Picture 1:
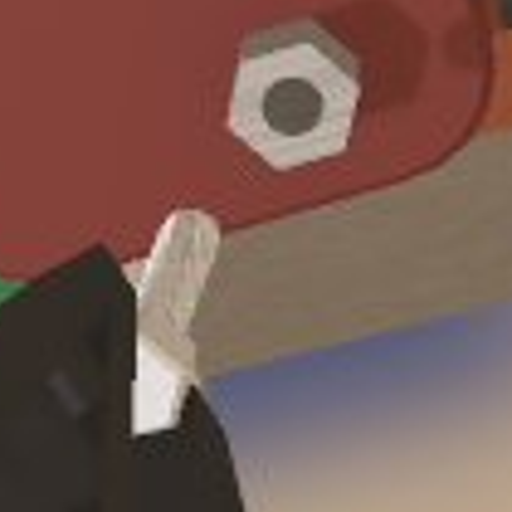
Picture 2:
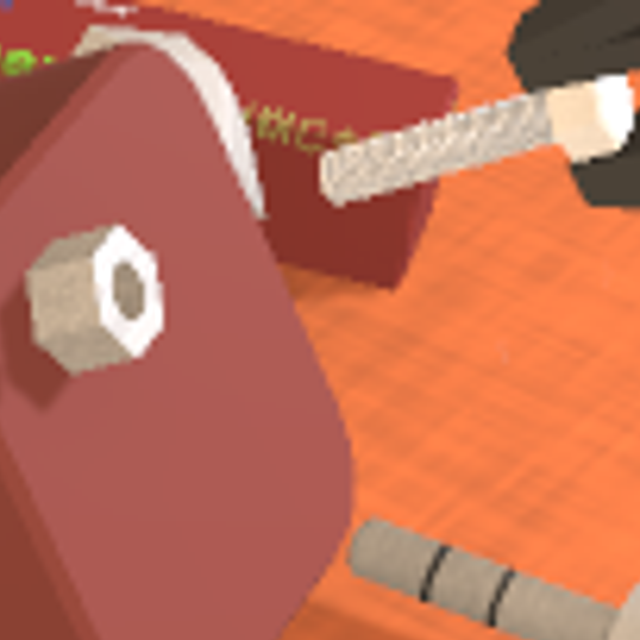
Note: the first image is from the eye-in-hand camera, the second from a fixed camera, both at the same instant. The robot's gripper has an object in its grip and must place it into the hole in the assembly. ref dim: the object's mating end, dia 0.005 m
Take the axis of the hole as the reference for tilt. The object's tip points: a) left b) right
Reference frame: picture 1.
b
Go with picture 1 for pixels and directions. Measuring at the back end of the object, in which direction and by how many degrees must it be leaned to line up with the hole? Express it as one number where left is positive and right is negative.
-5.9°
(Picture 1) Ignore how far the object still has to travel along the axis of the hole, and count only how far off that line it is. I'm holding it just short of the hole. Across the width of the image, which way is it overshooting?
To the left.
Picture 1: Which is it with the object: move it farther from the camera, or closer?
Move it closer to the camera, 5.5 mm.
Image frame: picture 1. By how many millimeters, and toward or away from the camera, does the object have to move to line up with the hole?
5.5 mm toward the camera.
